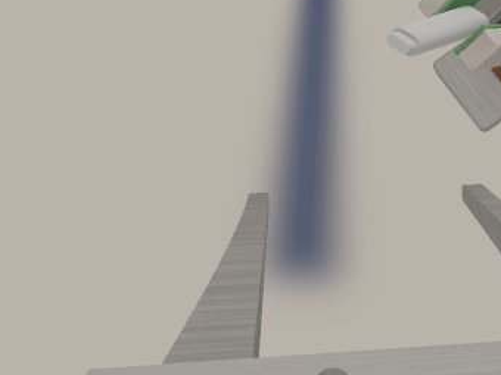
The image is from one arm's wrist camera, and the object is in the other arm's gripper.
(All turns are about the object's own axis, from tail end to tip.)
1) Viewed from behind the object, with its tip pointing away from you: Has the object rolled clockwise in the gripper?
yes
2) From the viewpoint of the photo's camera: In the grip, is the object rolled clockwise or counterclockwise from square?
counterclockwise
